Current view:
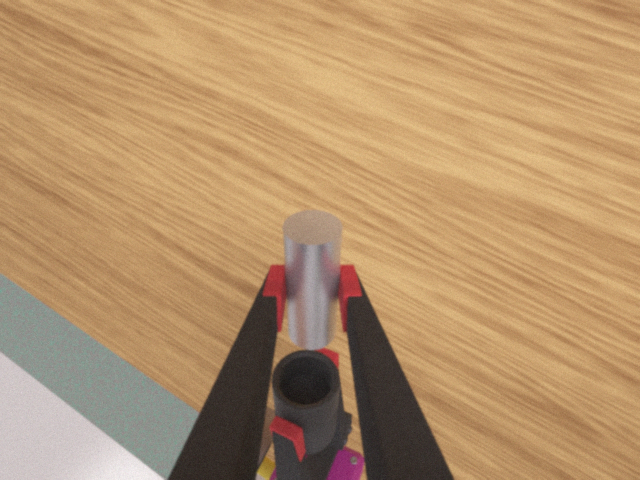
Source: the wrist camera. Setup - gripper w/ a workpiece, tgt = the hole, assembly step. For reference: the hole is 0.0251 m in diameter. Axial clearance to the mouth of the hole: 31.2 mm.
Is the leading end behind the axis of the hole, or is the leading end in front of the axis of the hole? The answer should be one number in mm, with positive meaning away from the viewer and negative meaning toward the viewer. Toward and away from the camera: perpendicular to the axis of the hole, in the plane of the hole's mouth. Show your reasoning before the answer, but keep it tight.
Leading end at (312, 329), hole at (305, 377)
Gap along the axis ≈ 31.2 mm
Pushed straight in, it lands at (311, 372)
Its miss has a component of 4.5 px away from the viewer
Scale that way ≈ 1.92 px/mm
Offset = 4.5 / 1.92 = 2.3 mm
Final answer: 2.3
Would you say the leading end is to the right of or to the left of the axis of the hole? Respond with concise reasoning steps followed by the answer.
Leading end at (312, 329), hole at (305, 377)
Gap along the axis ≈ 31.2 mm
Pushed straight in, it lands at (311, 372)
Its miss has a component of 6.1 px to the right
Scale that way ≈ 2.15 px/mm
Offset = 6.1 / 2.15 = 2.8 mm
Final answer: Right
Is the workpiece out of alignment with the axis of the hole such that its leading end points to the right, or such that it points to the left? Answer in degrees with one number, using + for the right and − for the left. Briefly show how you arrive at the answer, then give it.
Leading end at (312, 329)
50 mm back along its center line: (312, 234)
If it were straight, that would be at (312, 234)
The difference has a component of 0.0 px to the right
At about 2.95 px/mm, that's 0.0 / 2.95 = 0.0 mm
Its tail end leans asin(0.0 / 50) = 0° that way
Final answer: 0
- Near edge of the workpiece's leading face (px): (312, 349)
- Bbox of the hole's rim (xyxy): [278, 354, 332, 403]
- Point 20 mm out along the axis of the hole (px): (305, 351)
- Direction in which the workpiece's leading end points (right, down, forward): [-0.02, 0.79, 0.61]
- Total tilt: 0 degrees
